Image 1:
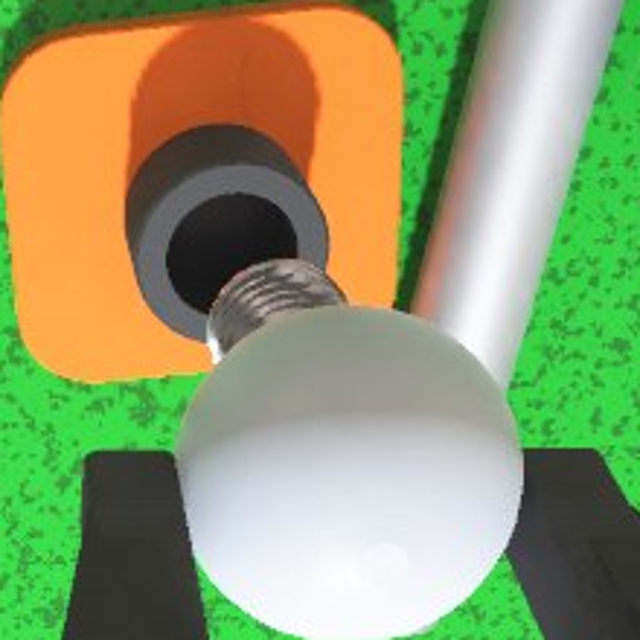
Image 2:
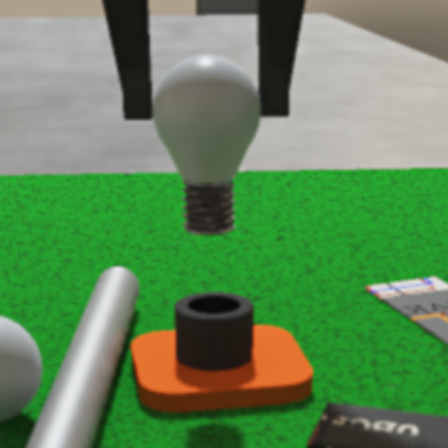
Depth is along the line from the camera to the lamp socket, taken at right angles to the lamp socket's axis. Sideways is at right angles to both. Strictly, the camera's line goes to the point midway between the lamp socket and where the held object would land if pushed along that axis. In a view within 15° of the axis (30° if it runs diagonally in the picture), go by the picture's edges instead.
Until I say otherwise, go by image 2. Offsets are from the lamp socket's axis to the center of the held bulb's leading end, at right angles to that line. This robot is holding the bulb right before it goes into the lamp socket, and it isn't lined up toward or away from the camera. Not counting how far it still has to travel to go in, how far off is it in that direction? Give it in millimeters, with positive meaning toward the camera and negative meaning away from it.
+0.9 mm

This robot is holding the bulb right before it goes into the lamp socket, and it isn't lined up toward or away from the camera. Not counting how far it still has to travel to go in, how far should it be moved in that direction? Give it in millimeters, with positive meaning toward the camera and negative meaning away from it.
-0.9 mm

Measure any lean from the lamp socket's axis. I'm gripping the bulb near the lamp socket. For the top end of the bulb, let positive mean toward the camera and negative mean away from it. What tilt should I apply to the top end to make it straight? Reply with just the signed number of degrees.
1.6

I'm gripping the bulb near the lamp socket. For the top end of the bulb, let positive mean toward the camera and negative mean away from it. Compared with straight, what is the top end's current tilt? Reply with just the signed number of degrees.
-1.6

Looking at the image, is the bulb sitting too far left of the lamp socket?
Yes
